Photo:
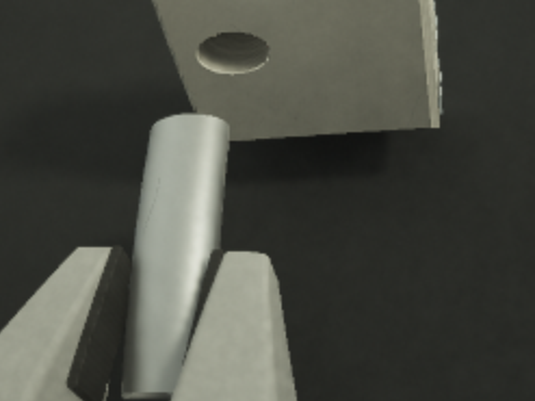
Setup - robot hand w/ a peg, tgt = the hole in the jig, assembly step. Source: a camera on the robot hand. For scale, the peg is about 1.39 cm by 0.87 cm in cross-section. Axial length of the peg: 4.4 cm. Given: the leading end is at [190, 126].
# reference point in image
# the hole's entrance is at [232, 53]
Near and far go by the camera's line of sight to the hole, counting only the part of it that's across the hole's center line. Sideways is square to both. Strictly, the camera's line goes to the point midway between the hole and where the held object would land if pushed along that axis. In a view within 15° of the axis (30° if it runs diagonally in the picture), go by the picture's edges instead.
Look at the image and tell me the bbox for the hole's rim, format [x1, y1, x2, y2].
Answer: [197, 33, 269, 72]
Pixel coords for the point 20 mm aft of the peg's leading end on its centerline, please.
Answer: [176, 239]
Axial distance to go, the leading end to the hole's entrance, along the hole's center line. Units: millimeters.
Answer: 18.7 mm
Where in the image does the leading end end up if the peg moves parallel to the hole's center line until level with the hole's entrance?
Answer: [217, 59]
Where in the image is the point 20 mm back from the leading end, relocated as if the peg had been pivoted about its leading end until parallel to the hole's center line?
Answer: [156, 220]
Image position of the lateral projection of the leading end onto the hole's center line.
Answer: [206, 120]
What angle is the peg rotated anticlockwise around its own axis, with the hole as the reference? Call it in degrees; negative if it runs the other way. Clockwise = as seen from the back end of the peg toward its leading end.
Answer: -3
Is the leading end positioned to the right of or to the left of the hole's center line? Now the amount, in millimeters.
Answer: 2.2 mm left
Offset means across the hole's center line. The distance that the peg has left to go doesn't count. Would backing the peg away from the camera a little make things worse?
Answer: Yes
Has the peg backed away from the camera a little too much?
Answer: Yes
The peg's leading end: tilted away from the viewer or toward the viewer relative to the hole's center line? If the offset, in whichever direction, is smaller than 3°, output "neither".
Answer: toward
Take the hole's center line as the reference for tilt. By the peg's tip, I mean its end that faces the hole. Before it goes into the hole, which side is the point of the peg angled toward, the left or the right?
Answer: It's angled toward the left.
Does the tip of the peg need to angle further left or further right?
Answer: Further right
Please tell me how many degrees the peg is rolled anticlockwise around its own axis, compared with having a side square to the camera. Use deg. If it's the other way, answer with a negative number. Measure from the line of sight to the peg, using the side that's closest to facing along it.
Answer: 24
